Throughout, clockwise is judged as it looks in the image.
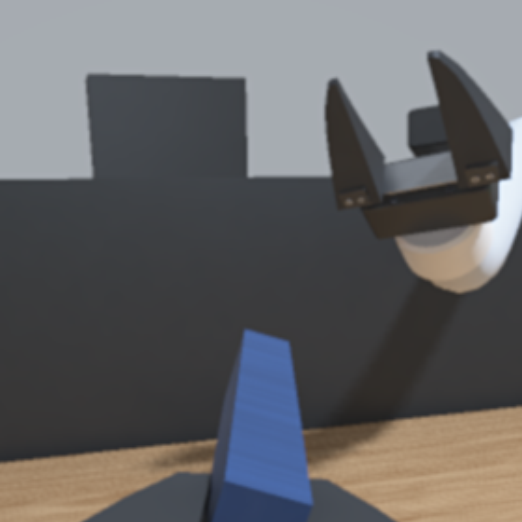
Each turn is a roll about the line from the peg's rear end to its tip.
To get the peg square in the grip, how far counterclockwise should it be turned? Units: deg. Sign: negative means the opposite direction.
14
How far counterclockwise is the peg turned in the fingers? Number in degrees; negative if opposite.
-14
